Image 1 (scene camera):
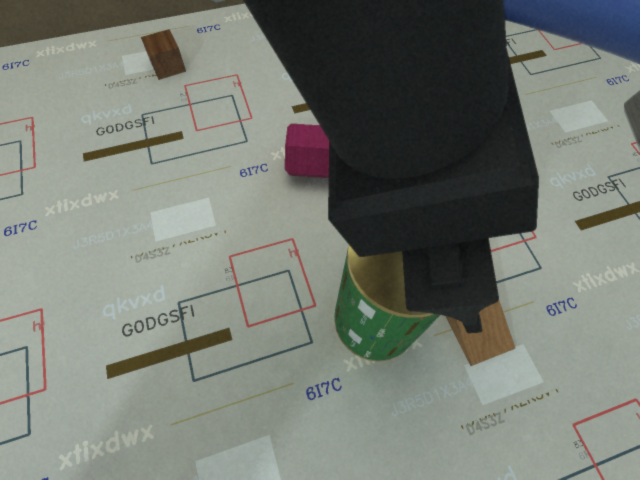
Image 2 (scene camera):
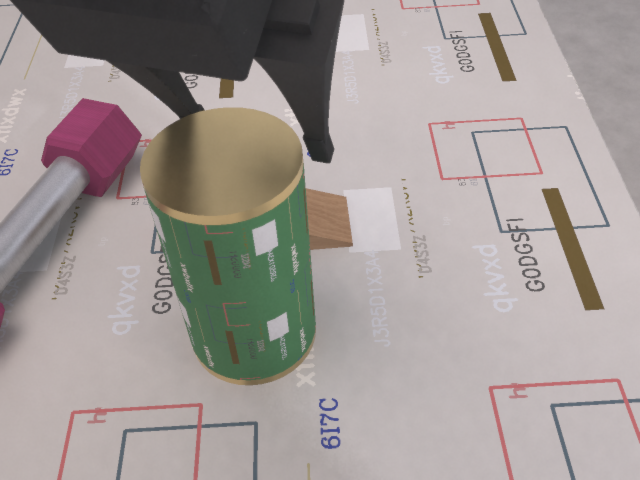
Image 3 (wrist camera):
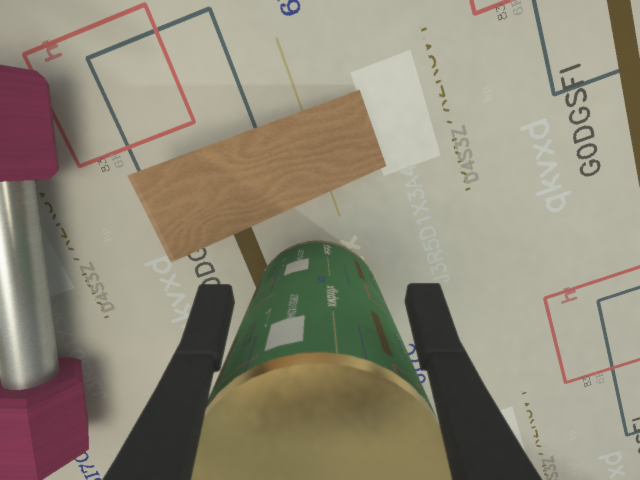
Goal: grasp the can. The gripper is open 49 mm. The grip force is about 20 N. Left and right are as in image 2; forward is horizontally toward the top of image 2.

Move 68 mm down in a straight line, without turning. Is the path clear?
No.
